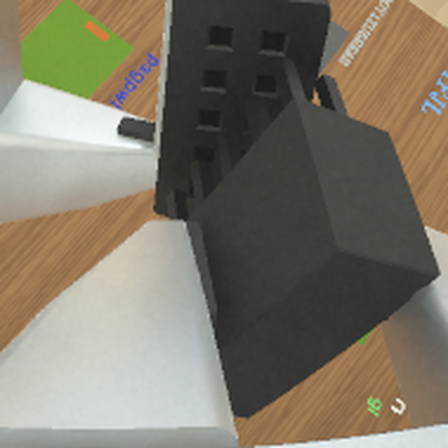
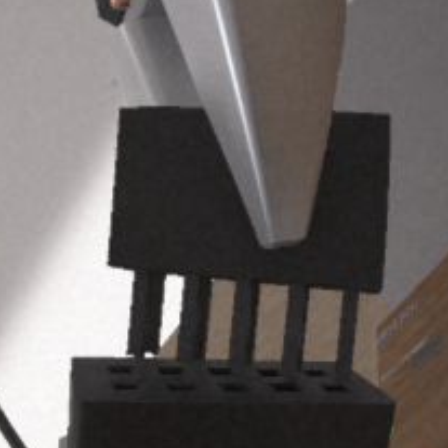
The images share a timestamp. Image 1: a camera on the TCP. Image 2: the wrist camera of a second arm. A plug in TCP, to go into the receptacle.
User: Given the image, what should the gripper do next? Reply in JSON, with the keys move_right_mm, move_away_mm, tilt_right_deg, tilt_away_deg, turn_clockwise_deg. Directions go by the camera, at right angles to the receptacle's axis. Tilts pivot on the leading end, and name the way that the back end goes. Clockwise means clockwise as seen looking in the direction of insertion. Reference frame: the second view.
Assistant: {"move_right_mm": -1.7, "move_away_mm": -2.9, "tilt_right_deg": -1, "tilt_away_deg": -10, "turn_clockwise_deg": -25}
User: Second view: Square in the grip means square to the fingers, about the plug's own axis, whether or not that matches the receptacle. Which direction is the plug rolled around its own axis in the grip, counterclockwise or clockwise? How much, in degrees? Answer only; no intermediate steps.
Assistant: Clockwise, 25.4°
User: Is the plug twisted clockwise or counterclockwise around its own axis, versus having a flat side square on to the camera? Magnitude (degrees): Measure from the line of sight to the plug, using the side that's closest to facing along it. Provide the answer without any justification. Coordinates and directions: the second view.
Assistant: Clockwise, 9.2°
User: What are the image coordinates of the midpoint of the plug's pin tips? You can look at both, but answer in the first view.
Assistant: [246, 141]
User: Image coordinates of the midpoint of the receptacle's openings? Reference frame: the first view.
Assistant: [234, 123]
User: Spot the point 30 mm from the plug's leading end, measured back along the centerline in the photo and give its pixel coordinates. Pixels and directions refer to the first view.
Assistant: [277, 297]
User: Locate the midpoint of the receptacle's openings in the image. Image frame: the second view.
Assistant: [228, 379]
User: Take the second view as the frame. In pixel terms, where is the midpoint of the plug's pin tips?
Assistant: [240, 366]
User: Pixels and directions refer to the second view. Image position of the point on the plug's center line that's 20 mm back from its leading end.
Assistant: [252, 237]
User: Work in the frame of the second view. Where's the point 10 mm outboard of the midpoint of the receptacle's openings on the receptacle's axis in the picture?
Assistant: [233, 314]
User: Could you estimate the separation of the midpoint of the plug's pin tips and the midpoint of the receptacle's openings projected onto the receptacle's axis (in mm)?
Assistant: 1.3 mm
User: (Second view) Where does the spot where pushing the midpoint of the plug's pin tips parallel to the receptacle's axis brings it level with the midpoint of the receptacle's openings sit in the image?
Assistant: [239, 374]
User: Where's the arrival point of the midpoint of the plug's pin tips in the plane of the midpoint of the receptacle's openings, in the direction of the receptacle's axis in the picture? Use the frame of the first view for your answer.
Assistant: [246, 135]
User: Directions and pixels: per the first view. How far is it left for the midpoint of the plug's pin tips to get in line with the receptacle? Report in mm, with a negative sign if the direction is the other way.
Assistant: 2.0
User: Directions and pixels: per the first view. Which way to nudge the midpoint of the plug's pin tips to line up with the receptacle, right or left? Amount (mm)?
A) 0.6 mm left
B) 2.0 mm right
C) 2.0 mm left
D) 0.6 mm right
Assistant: C
